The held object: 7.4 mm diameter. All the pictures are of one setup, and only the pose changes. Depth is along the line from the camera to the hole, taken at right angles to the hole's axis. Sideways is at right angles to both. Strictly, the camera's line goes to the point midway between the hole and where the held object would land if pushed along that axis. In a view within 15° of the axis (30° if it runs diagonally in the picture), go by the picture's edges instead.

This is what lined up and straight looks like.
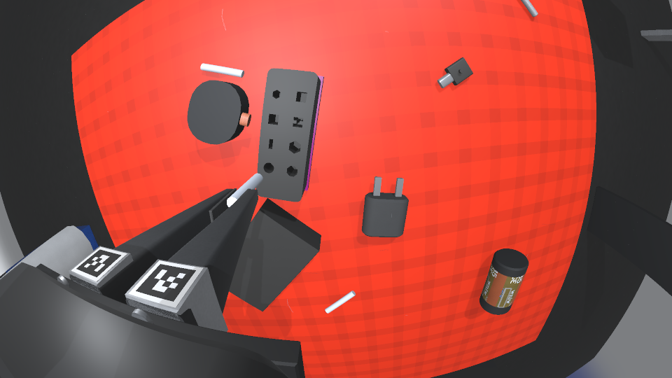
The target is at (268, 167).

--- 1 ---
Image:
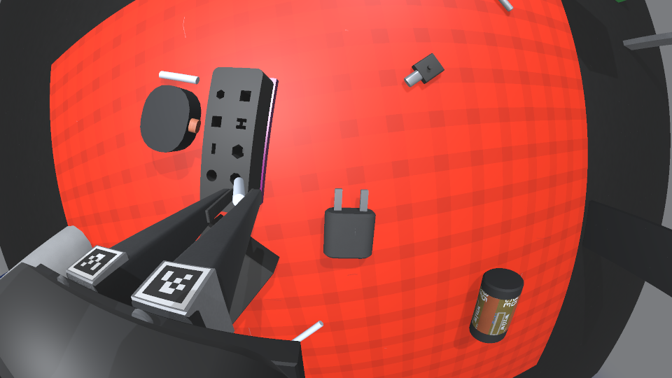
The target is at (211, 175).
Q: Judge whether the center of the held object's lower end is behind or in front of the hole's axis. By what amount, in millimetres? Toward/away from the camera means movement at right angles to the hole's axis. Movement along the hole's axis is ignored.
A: 19.5 mm in front

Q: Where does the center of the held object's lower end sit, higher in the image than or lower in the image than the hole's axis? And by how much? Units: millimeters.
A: 12.4 mm lower

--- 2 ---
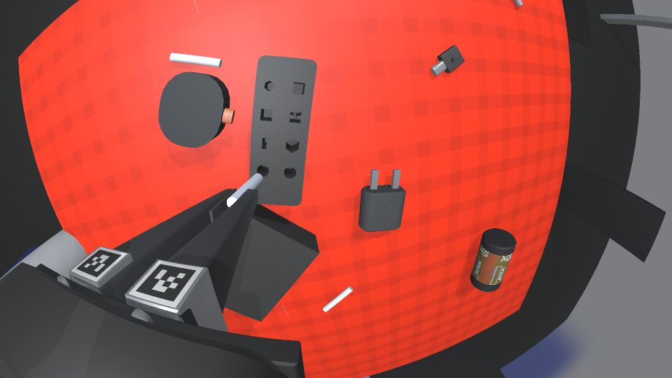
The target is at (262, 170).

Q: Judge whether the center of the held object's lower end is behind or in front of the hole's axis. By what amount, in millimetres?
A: 5.2 mm behind

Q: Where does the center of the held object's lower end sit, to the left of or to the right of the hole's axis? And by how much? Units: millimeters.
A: 1.7 mm left

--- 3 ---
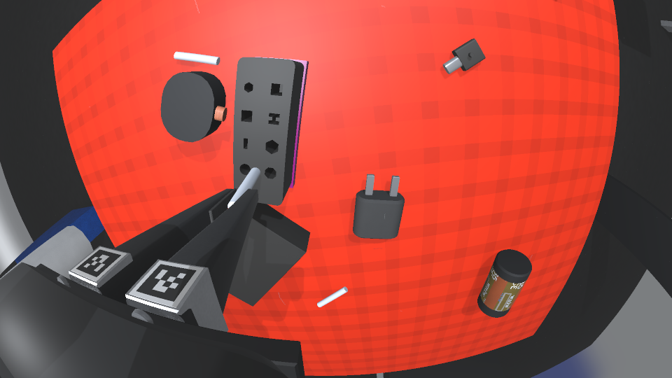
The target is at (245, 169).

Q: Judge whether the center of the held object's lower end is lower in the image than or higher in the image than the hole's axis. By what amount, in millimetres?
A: 0.5 mm higher

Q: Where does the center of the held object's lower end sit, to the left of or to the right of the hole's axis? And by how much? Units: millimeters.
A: 10.6 mm right
